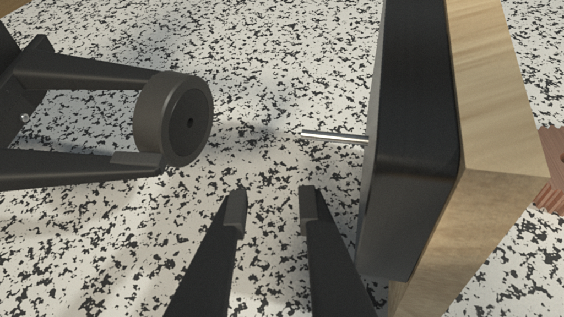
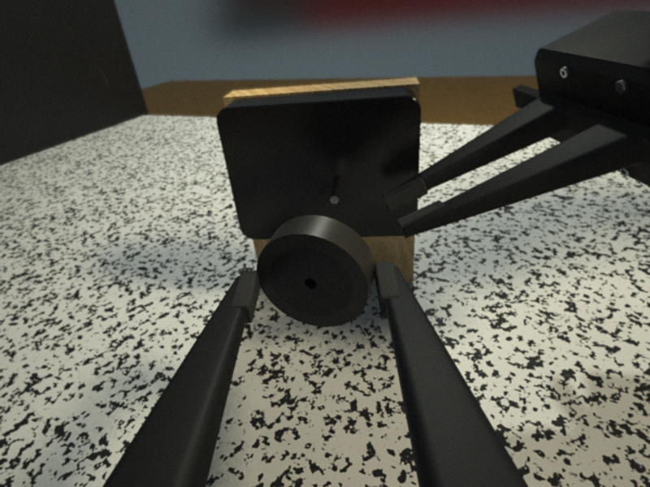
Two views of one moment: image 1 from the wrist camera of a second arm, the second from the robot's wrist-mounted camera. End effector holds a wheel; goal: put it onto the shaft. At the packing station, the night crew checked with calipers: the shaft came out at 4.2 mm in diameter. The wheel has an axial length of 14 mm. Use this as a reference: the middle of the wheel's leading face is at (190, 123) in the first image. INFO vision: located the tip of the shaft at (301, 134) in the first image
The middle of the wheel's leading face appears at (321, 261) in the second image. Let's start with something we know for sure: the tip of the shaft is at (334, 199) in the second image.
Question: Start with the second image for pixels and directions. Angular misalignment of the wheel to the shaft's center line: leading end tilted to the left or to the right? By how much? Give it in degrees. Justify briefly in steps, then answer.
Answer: Leading end at (321, 261)
10 mm back along its center line: (313, 277)
If it were straight, that would be at (318, 277)
The difference has a component of 4.9 px to the left
At about 2.74 px/mm, that's 4.9 / 2.74 = 1.8 mm
Its back end leans asin(1.8 / 10) = 10° that way, so its leading end points to the right
Final answer: 10 degrees right
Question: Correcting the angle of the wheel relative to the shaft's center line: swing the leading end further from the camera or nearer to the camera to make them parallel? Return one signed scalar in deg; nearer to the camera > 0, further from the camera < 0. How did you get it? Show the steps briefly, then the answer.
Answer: Leading end at (321, 261)
10 mm back along its center line: (313, 277)
If it were straight, that would be at (318, 277)
The difference has a component of 1.4 px further from the camera
At about 2.19 px/mm, that's 1.4 / 2.19 = 0.6 mm
Its back end leans asin(0.6 / 10) = 3° that way, so its leading end points nearer to the camera
Final answer: -3
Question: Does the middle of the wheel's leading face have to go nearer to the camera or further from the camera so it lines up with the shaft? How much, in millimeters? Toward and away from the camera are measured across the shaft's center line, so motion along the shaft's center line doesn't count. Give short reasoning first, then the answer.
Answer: The second image: leading end at (321, 261), shaft at (334, 199)
The first image: leading end at (190, 123), shaft at (301, 134)
Let g be the gap along the axis, d the offset away from the second image's camera, and s the offset to the right in the second image
s ≈ -0.8 mm
In the second image it looks 24.2 mm out along the axis: 0.44 g + 0.9 d = 24.2
In the first image it looks 49.9 mm out along the axis: 0.99 g - 0.12 d + 0.06 s = 49.9
Solving: g = 50.7 mm, d = 2.1 mm
Final answer: 2.1 mm nearer
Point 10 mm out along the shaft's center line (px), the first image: (278, 131)
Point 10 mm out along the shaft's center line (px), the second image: (332, 209)
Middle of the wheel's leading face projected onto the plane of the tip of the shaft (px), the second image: (332, 203)
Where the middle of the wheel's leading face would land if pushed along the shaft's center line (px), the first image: (302, 134)
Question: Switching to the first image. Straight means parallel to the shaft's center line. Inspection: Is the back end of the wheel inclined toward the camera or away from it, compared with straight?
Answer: The back end is inclined 8° away from the camera.
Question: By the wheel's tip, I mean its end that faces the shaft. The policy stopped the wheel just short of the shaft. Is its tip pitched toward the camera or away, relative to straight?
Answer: Its tip is pitched toward the camera.
